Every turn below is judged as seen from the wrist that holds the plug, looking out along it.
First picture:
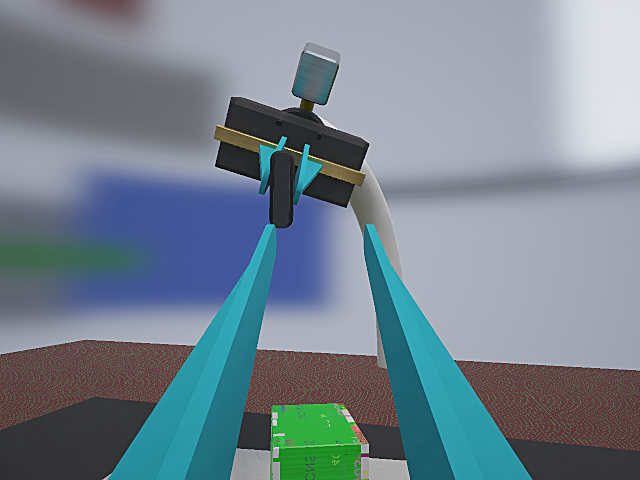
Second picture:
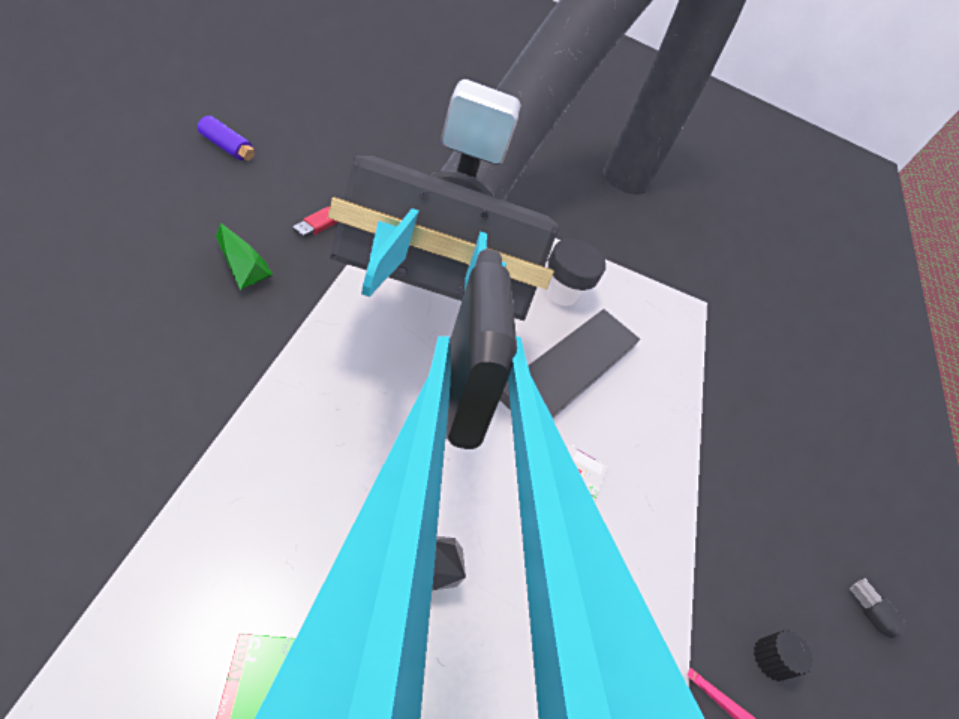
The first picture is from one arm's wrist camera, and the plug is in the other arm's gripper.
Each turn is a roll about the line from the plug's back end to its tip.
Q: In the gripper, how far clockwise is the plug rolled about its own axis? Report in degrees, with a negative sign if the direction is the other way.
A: 16

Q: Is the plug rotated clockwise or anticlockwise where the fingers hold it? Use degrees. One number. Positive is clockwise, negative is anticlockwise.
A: 16
